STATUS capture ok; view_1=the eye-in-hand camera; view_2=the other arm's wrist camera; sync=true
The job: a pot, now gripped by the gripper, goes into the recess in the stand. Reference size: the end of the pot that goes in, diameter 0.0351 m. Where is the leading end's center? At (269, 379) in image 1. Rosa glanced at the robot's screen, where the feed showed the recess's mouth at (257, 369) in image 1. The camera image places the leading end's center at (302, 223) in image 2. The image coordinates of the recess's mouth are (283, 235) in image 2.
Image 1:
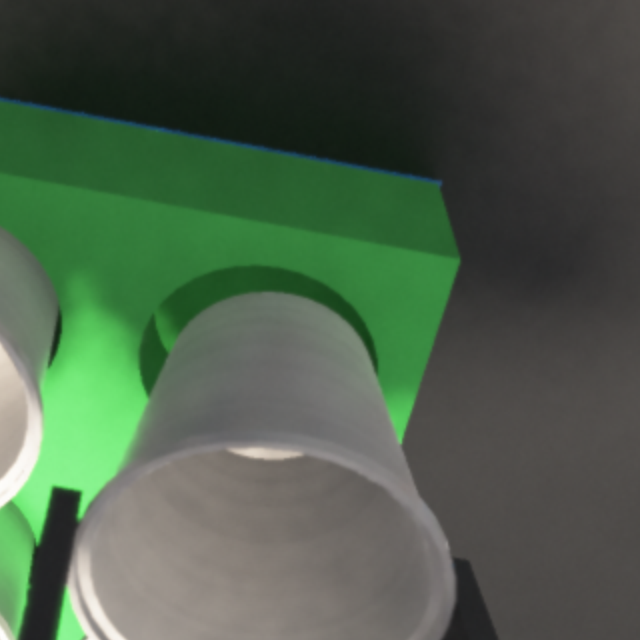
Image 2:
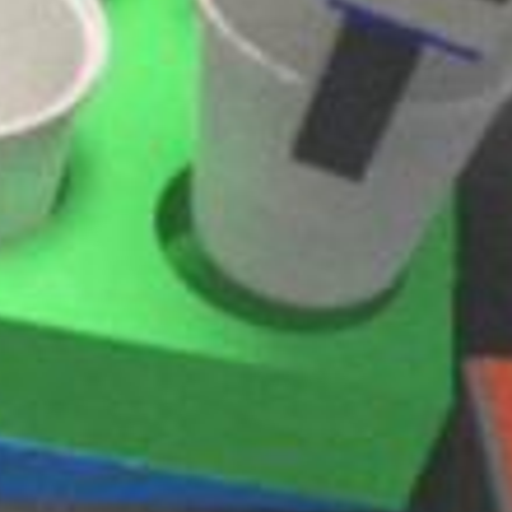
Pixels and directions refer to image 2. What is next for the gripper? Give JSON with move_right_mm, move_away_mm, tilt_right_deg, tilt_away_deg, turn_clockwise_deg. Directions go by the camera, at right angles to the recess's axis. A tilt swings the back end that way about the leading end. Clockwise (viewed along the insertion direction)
{"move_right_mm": -2.4, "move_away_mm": 1.7, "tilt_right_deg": 0, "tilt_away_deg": 1, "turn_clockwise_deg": 0}
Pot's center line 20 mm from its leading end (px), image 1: (265, 459)
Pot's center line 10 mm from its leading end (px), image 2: (315, 177)
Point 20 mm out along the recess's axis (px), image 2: (308, 141)
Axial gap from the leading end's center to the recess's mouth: 5.3 mm
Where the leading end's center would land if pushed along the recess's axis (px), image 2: (295, 246)
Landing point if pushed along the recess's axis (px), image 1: (270, 361)

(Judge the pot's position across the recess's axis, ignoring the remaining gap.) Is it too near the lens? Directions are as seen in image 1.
Yes

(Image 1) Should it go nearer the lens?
No
